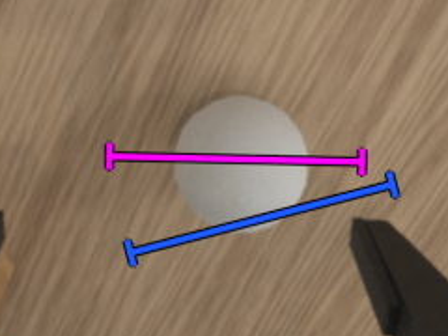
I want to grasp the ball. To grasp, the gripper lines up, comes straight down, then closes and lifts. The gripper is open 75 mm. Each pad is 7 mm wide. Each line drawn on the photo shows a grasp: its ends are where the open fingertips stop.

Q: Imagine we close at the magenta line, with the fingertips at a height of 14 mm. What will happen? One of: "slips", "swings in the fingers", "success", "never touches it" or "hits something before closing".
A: success
